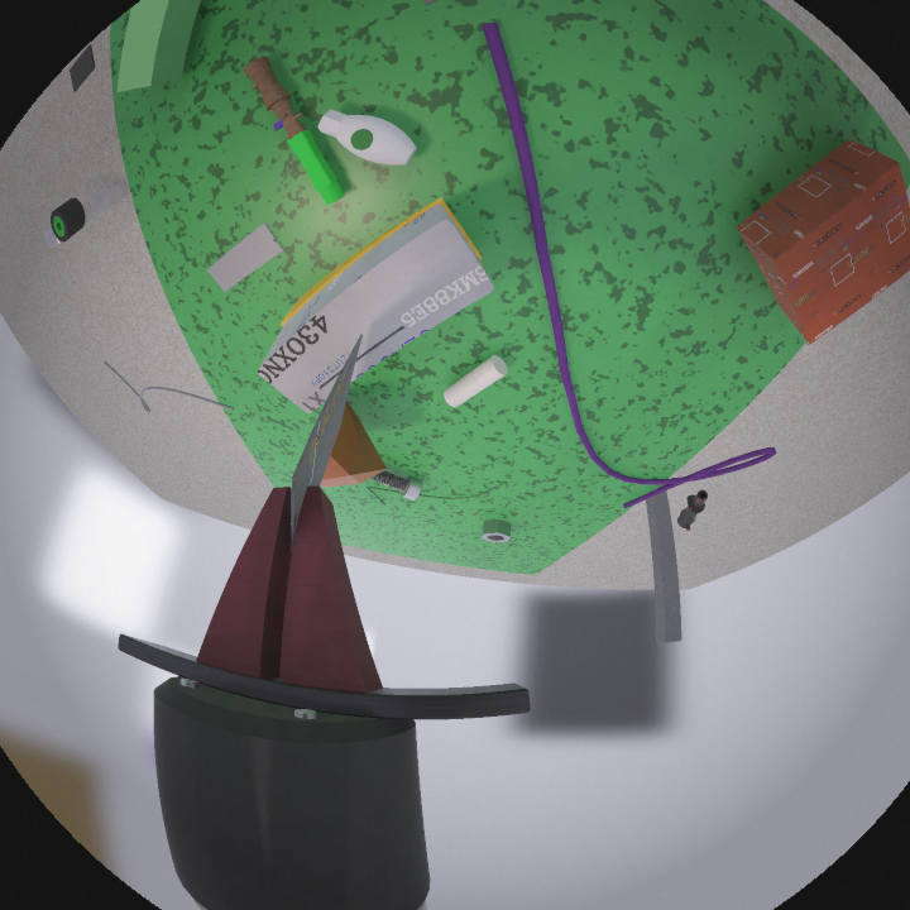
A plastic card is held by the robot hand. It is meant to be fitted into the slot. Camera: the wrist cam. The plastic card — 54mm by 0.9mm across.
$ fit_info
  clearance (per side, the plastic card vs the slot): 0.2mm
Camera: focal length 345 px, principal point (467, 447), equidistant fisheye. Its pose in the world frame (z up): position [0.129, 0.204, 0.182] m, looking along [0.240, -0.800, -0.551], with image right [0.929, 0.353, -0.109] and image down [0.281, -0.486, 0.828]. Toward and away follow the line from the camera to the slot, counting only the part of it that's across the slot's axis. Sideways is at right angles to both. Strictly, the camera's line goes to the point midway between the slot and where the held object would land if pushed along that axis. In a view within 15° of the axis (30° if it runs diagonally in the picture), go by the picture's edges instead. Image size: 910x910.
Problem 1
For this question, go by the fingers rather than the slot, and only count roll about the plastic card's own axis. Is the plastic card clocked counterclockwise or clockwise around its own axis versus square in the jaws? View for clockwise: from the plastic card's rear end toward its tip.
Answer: Clockwise
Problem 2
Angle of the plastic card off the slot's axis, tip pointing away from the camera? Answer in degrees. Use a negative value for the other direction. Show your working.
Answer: Tip at (349, 383)
50 mm back along its center line: (320, 455)
If it were straight, that would be at (334, 465)
The difference has a component of 7.0 px closer to the camera
At about 1.71 px/mm, that's 7.0 / 1.71 = 4.1 mm
Its rear end leans asin(4.1 / 50) = 5° that way, so its tip points farther from the camera
Answer: 5
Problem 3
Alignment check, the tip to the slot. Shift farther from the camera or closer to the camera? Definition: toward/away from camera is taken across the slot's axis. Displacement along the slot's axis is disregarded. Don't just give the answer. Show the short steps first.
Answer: Tip at (349, 383), slot at (358, 359)
Gap along the axis ≈ 6.6 mm
Pushed straight in, it lands at (351, 375)
Its miss has a component of 17.9 px farther from the camera
Scale that way ≈ 1.69 px/mm
Offset = 17.9 / 1.69 = 10.6 mm
Answer: Closer
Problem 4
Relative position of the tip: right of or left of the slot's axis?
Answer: Left
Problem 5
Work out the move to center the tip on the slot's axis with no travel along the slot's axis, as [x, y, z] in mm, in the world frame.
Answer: [1.8, 10.2, -2.6]
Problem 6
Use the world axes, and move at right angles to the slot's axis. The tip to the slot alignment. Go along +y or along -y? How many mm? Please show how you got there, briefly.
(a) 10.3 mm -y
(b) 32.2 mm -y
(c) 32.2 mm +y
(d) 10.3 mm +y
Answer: Move right ≈ 1.8 mm, along [0.99, -0.04, -0.16]
Move farther from the camera ≈ -10.6 mm, along [0.00, -0.98, 0.22]
y: 1.8 × -0.04 + -10.6 × -0.98 = 10.3 mm
Answer: d
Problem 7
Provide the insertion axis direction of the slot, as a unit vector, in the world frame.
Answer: [-0.17, -0.21, -0.96]
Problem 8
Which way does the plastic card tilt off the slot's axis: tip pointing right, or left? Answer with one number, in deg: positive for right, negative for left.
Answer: 7
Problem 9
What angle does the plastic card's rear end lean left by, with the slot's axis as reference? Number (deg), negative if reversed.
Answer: 7
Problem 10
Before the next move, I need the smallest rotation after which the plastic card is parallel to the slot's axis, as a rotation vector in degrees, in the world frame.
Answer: [5, 6, -2]
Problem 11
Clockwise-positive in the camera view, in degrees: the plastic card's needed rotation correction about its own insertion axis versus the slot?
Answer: 35°
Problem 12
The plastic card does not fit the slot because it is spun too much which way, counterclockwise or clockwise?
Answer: counterclockwise
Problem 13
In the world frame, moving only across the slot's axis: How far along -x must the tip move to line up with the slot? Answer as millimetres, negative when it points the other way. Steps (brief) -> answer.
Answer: Move right ≈ 1.8 mm, along [0.99, -0.04, -0.16]
Move farther from the camera ≈ -10.6 mm, along [0.00, -0.98, 0.22]
x: 1.8 × 0.99 + -10.6 × 0.0 = 1.8 mm
Answer: -1.8
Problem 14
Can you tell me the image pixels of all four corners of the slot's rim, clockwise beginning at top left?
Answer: (321, 386), (400, 327), (402, 329), (322, 387)
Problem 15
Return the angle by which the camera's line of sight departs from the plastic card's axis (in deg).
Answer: 34°
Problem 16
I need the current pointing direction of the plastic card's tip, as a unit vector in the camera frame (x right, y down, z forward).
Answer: [-0.05, -0.66, 0.75]
